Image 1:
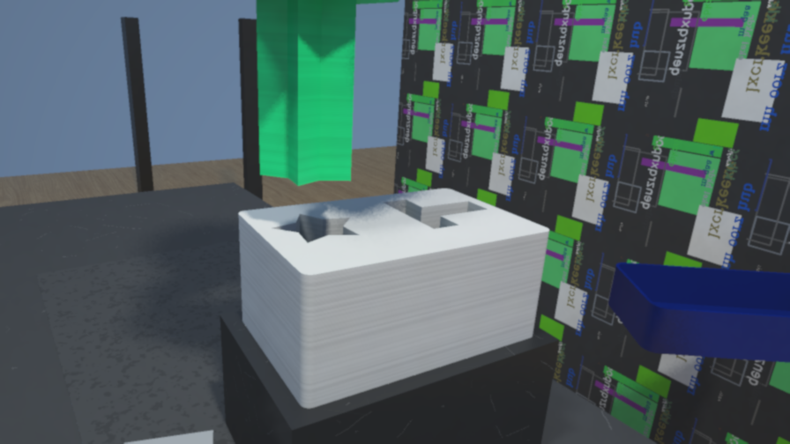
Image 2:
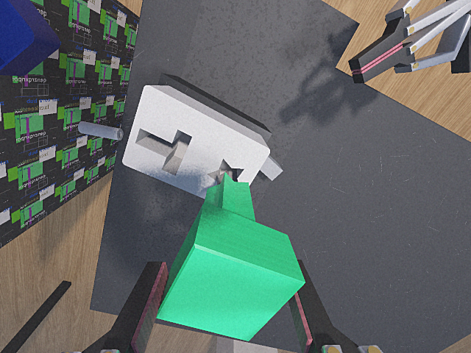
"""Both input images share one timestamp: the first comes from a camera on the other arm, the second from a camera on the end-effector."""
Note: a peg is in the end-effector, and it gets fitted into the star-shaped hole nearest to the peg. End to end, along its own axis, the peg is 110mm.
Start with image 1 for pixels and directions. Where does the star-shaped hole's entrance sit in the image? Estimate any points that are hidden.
(317, 226)

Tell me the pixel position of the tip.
(308, 174)

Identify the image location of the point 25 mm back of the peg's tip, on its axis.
(308, 120)

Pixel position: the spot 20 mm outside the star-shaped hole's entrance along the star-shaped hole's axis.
(318, 187)

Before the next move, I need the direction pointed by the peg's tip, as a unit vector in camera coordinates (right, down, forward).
[-0.05, 0.95, 0.32]

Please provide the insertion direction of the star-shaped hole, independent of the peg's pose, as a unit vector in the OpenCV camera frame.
[-0.05, 0.95, 0.32]

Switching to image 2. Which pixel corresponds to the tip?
(229, 191)

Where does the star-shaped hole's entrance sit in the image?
(226, 177)

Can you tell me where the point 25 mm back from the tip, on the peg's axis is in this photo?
(228, 205)

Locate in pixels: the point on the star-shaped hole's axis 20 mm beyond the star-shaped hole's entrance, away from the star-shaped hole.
(226, 185)

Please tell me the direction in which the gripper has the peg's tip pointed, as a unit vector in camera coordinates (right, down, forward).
[-0.02, -0.43, 0.90]

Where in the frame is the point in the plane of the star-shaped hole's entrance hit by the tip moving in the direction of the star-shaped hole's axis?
(229, 179)

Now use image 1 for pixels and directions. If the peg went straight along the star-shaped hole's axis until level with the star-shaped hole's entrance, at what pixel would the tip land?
(307, 227)
